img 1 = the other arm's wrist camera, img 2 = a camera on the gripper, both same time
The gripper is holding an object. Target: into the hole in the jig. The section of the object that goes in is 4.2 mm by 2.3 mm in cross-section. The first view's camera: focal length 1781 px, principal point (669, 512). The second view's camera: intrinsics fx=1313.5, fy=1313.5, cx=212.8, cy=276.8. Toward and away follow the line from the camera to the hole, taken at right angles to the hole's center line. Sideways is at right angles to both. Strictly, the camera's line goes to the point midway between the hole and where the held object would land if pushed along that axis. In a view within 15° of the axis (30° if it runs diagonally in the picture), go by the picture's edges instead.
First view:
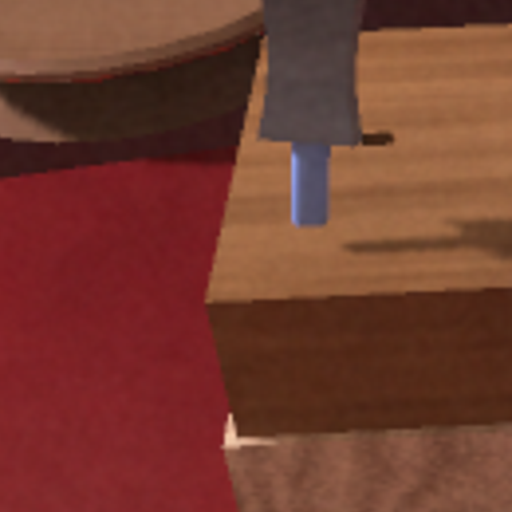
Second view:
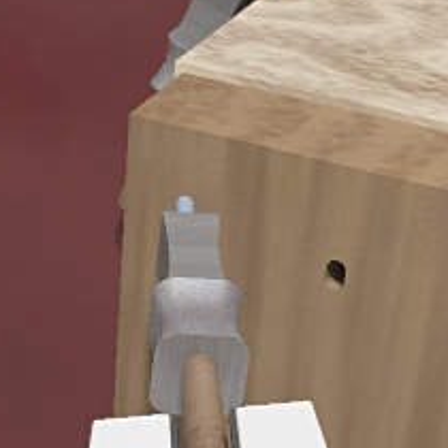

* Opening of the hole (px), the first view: (377, 138)
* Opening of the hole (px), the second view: (335, 275)
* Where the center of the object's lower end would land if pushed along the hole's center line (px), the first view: (312, 244)
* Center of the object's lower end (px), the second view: (183, 206)
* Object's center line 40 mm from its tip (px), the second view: (201, 398)
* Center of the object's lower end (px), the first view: (309, 225)
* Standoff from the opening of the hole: 2 mm
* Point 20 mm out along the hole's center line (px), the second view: (287, 344)
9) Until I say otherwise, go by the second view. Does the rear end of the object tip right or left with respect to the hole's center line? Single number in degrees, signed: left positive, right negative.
-26
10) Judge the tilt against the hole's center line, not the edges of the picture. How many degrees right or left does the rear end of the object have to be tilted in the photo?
26° left.
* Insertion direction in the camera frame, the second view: [0.38, -0.44, 0.82]
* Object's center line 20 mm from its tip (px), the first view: (313, 39)
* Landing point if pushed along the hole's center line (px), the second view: (190, 199)
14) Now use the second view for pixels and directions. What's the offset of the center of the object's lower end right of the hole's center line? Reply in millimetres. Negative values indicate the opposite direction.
-22
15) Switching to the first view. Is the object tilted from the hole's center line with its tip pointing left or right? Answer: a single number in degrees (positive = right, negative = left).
-11
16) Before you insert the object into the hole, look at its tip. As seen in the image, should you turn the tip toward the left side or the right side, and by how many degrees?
The right side, 11 degrees
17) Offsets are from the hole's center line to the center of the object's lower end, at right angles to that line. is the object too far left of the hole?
yes
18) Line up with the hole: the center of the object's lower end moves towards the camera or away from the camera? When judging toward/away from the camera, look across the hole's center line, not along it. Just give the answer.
Away
